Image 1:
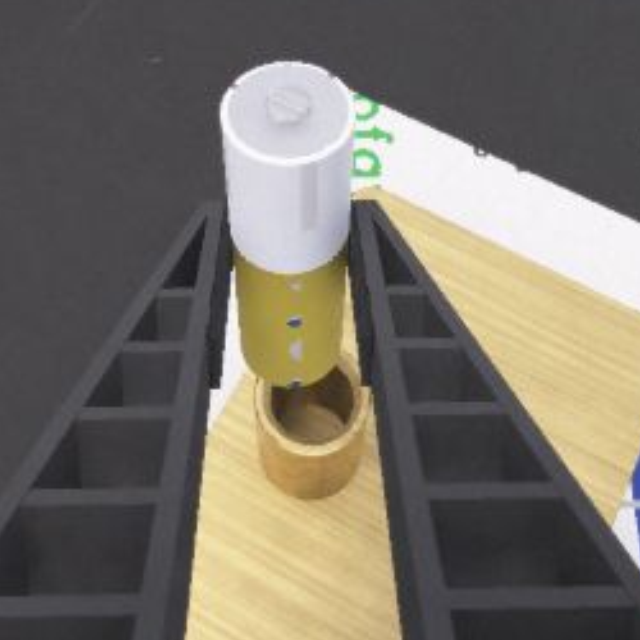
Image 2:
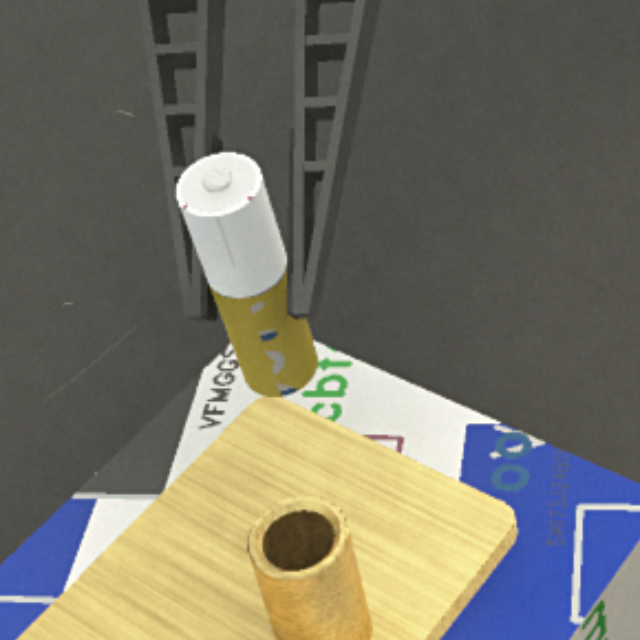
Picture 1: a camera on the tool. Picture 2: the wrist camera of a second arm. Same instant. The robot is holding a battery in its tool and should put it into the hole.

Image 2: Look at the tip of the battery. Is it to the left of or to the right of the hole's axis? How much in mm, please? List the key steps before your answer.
Tip at [281, 367], hole at [297, 535]
Gap along the axis ≈ 41.3 mm
Pushed straight in, it lands at [319, 511]
Its miss has a component of 27.5 px to the right
Scale that way ≈ 5.0 px/mm
Offset = 27.5 / 5.0 = 5.5 mm
Answer: 5.5 mm right
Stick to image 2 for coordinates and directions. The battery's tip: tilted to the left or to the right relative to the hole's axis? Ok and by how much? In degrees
3 deg right
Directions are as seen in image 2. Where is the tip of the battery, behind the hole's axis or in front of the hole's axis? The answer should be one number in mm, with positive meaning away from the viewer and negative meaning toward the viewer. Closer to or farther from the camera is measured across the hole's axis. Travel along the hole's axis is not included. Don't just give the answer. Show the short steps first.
Image 2: tip at [281, 367], hole at [297, 535]
Image 1: tip at [291, 341], hole at [312, 395]
Let g be the gap along the axis, d the offset away from image 2's camera, and s the offset to the right in image 2
s ≈ 5.5 mm
In image 2 it looks 30.0 mm out along the axis: 0.65 g + 0.76 d - 0.01 s = 30.0
In image 1 it looks 7.2 mm out along the axis: 0.31 g - 0.86 d - 0.4 s = 7.2
Solving: g = 41.5 mm, d = 4.0 mm
Answer: 4.0
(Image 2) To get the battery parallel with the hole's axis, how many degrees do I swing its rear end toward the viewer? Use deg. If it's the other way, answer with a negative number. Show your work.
If it were straight, the battery would be seen about 46° from end-on
It's seen about 39° from end-on
Its rear end leans 46 - 39 = 7° toward the viewer, so its tip points away from the viewer
Answer: -7
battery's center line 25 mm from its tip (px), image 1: [289, 242]
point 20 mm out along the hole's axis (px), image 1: [313, 355]
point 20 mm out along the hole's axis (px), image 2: [278, 468]
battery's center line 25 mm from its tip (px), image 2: [251, 280]
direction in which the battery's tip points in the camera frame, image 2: [0.17, 0.71, 0.68]
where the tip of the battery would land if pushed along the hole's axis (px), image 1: [291, 429]
